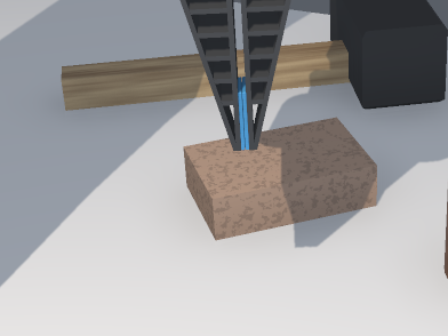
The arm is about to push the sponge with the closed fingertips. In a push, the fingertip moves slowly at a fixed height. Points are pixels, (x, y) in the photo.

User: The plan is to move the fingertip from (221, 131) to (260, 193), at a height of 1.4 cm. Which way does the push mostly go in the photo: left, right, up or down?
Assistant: down

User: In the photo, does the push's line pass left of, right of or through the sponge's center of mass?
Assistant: Left of it

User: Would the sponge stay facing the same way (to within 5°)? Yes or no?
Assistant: No
